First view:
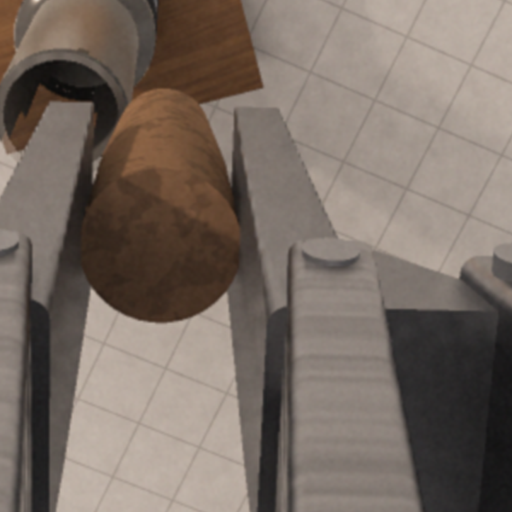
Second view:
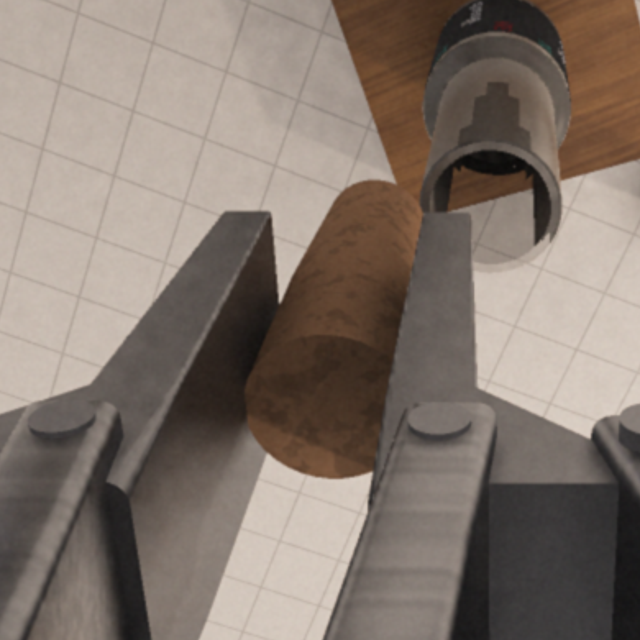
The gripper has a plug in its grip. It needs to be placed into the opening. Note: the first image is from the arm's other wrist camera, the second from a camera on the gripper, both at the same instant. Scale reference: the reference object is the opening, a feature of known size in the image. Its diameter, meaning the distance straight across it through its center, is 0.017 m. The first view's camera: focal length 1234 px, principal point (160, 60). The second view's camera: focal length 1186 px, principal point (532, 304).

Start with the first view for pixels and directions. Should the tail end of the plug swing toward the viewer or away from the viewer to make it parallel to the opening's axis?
away
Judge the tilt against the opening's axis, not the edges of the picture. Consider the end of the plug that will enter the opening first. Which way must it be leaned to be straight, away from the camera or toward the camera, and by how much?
Toward the camera, 3°
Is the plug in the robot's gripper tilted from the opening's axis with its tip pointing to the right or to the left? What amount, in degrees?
right, 1 deg
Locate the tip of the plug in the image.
(164, 133)
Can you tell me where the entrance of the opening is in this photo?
(60, 115)
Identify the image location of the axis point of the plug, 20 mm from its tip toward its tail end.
(162, 174)
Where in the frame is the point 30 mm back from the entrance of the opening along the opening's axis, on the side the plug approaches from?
(39, 187)
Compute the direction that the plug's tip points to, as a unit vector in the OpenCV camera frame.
[0.01, -0.20, 0.98]
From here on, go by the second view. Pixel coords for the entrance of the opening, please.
(490, 208)
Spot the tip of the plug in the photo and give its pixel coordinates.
(376, 224)
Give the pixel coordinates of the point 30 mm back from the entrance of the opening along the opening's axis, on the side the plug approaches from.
(485, 298)
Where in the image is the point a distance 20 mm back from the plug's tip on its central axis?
(359, 292)
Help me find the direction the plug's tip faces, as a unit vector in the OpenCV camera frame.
[-0.01, -0.47, 0.88]
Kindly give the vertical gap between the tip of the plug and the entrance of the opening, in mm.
7 mm
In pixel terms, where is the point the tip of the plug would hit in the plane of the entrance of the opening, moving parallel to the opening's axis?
(382, 207)
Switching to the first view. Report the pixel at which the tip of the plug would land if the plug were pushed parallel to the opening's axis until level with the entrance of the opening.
(164, 119)
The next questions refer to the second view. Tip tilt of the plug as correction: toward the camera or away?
As correction, the tip should be tilted 3° away from the camera.
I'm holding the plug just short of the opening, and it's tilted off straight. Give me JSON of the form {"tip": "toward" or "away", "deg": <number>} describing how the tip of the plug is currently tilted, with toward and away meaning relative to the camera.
{"tip": "toward", "deg": 3}
